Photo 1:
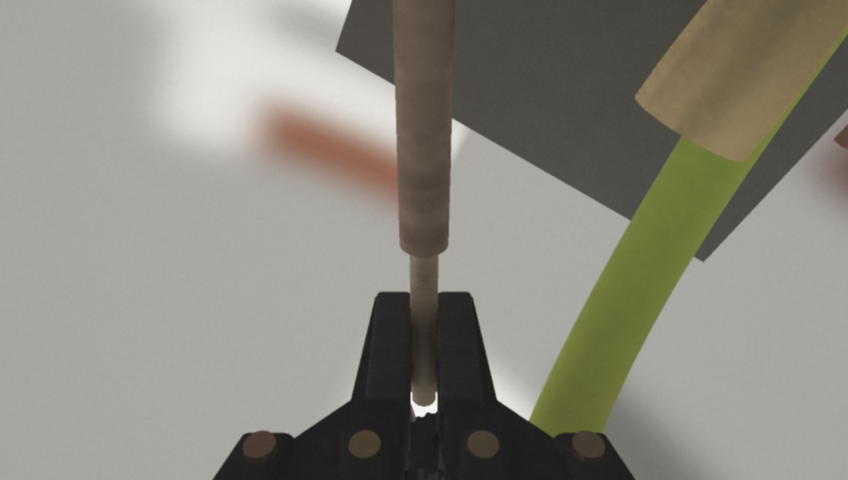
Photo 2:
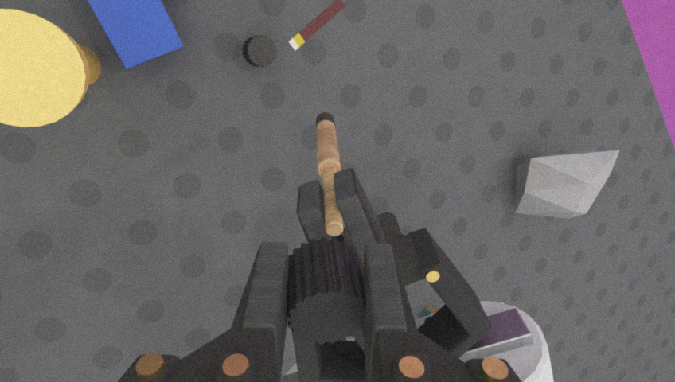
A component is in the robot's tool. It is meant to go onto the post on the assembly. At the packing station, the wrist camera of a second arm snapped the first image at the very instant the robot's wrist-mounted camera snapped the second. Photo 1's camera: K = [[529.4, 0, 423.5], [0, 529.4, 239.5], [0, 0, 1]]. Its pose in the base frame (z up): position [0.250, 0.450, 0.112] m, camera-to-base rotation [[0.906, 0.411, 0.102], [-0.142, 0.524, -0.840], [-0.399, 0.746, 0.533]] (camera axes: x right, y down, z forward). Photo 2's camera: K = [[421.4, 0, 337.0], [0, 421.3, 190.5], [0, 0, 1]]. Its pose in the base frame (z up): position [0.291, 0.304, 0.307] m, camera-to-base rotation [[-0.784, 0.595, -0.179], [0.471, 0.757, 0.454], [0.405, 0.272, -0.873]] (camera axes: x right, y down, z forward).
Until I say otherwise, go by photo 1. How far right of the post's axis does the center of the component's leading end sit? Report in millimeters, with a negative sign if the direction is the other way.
+4.7
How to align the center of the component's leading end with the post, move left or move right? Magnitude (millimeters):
Left, 4.7 mm
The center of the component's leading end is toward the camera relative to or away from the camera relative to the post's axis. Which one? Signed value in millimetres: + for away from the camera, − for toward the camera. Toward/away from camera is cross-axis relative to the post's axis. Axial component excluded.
-1.1
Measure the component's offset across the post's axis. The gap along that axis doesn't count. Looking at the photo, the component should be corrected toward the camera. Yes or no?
No
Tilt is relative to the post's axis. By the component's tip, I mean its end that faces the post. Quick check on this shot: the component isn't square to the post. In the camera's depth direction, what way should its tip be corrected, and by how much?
Toward the camera, 7.4°
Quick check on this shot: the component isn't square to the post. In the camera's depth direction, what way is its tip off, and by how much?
Away from the camera, 7.4°
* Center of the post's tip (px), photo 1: (424, 398)
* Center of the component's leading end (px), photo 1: (444, 440)
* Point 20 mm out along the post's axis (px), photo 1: (424, 455)
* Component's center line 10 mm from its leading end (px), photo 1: (442, 472)
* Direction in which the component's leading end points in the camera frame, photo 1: [0.02, -0.91, -0.42]
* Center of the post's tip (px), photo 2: (334, 229)
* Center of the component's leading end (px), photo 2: (322, 264)
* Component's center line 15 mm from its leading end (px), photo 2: (327, 308)
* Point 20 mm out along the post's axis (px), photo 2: (338, 273)
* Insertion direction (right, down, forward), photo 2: [-0.06, -0.49, 0.87]
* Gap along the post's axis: 12.7 mm
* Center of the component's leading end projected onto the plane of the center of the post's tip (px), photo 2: (321, 237)
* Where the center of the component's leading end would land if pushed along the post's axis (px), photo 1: (445, 403)
